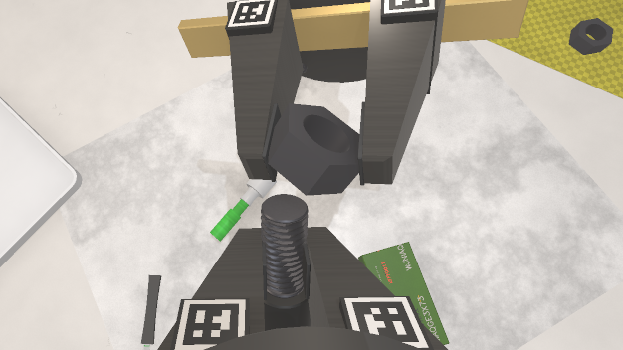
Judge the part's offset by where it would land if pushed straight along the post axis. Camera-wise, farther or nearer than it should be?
Farther
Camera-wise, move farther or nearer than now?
Nearer
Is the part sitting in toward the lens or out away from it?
out
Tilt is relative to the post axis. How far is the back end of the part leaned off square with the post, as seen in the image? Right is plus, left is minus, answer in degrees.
27°
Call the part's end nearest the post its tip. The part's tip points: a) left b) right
a
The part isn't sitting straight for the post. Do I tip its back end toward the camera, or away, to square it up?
Away
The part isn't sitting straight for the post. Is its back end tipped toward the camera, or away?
Toward
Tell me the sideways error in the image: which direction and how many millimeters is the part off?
Right, 6.2 mm
